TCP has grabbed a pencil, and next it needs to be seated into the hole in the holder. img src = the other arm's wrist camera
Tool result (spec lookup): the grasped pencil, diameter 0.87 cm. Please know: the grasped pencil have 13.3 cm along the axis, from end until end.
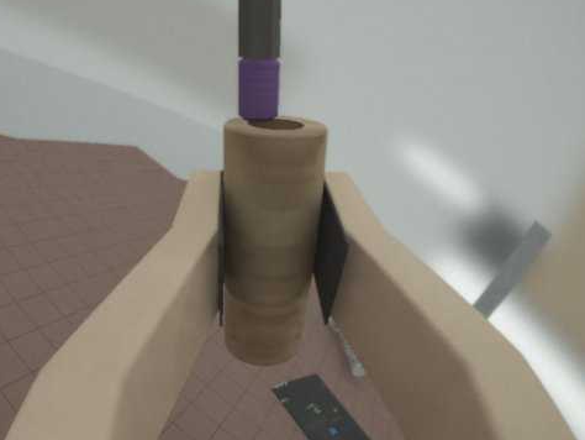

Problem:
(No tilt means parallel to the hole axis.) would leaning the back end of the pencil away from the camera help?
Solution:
yes
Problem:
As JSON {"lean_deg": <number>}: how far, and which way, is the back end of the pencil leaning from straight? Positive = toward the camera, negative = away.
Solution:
{"lean_deg": 3}
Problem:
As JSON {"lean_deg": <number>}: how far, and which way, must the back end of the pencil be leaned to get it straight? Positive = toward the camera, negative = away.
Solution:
{"lean_deg": -3}
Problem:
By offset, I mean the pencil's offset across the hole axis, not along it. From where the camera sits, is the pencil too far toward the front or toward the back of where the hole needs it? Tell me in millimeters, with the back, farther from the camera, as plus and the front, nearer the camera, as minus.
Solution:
+4 mm
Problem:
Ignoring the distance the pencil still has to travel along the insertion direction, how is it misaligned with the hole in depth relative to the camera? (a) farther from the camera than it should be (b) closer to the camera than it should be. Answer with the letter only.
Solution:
a
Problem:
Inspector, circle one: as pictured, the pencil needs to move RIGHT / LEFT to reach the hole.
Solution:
Right
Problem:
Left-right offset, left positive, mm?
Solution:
4 mm
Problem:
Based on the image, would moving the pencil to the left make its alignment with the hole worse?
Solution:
Yes
